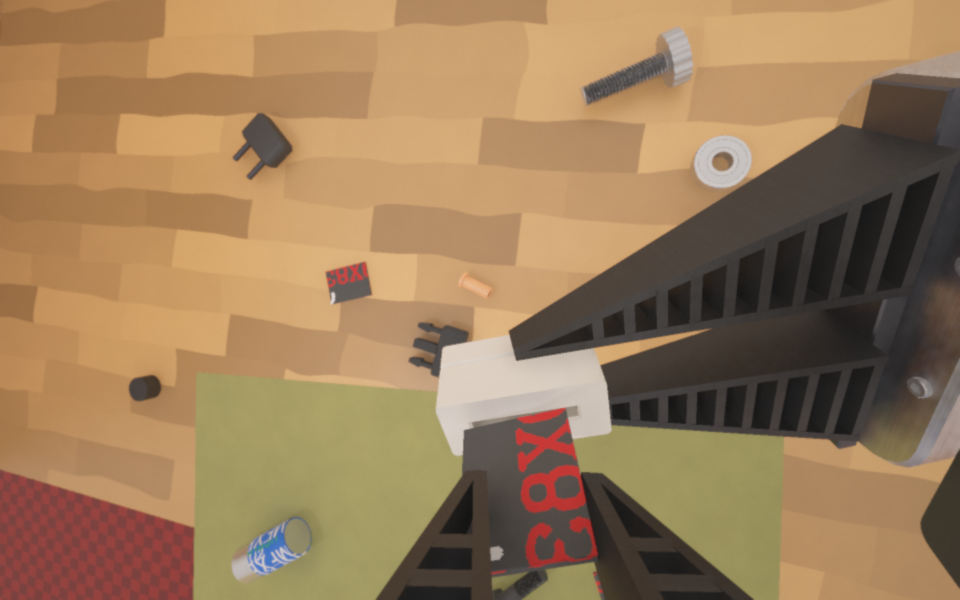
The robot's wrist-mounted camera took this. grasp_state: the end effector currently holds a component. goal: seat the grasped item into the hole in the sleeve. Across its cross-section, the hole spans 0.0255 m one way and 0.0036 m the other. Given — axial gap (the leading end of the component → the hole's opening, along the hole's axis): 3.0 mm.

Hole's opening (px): x=524, y=420
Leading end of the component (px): x=514, y=421
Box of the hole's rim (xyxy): [471, 407, 579, 433]
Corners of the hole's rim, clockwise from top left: x=471, y=424, x=577, y=407, x=579, y=417, x=474, y=433
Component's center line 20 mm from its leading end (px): x=521, y=502
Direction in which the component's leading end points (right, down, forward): [0.01, -0.54, 0.84]
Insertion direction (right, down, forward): [0.01, -0.54, 0.84]
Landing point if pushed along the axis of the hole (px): x=513, y=411
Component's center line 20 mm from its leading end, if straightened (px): x=521, y=502
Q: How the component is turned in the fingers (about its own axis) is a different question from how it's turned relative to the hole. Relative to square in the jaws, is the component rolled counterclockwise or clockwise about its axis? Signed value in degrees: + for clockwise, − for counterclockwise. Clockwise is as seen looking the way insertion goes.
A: -19.4
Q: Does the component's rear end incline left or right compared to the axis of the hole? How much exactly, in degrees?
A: 0.0°
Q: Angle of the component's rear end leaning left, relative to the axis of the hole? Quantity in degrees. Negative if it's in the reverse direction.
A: 0.0
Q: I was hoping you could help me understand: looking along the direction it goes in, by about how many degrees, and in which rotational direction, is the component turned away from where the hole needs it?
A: 5.2° counterclockwise
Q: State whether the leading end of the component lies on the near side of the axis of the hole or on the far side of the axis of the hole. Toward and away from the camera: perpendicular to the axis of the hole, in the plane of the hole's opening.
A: Near side
